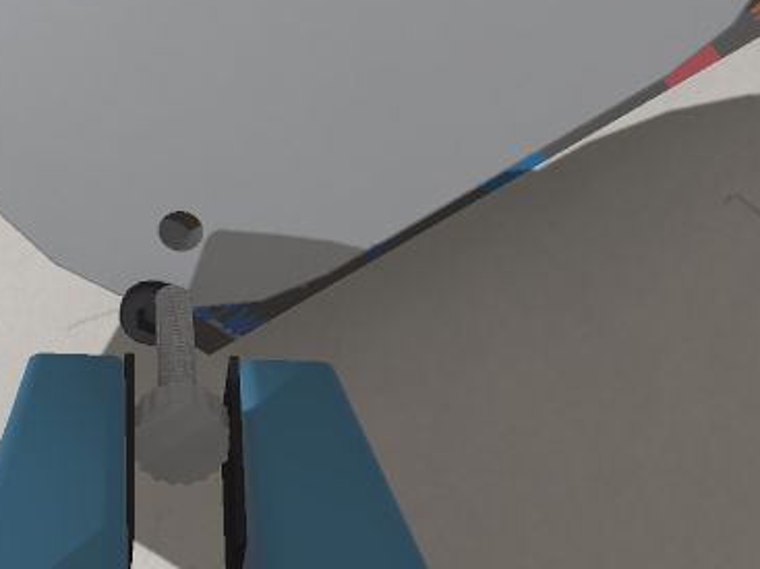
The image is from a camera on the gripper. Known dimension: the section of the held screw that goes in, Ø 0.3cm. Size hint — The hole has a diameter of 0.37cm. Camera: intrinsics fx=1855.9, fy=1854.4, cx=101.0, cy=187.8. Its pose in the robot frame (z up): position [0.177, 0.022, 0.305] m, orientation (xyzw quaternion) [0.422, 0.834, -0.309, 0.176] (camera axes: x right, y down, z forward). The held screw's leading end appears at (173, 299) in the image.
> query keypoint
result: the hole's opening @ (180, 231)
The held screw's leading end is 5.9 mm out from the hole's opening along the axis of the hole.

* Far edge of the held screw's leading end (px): (170, 315)
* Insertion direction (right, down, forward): [0.11, -0.43, 0.89]
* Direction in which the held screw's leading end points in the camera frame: [0.01, -0.47, 0.88]
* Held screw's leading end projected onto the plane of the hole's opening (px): (178, 264)
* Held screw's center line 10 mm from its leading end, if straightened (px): (163, 364)
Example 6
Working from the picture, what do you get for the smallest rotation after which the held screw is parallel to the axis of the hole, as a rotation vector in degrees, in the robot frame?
[5, -1, -3]
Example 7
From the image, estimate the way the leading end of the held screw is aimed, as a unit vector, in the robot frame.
[-0.35, -0.79, -0.49]
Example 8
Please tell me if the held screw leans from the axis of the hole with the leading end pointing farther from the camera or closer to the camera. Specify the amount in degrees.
1° closer
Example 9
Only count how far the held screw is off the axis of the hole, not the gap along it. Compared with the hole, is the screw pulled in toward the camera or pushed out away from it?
Pushed out
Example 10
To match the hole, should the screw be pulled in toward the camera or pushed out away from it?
Pulled in
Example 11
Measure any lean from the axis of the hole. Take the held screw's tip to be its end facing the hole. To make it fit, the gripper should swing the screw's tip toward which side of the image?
Right
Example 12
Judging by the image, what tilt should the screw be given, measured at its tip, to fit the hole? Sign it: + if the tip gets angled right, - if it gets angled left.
6°
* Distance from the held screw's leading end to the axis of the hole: 3 mm
